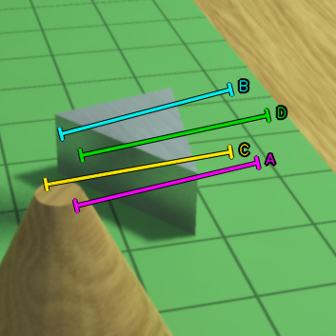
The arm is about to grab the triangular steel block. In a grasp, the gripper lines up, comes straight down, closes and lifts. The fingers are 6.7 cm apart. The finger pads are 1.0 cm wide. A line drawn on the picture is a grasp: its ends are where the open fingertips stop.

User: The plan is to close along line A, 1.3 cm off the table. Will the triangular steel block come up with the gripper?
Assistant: Yes
